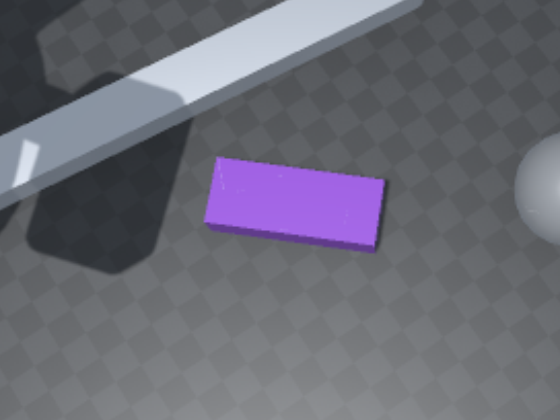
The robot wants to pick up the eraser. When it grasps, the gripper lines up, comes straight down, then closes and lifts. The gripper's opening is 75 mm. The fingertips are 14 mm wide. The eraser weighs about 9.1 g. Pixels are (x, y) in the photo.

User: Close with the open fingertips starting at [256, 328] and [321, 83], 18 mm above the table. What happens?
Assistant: The fingers miss it, and close on air.
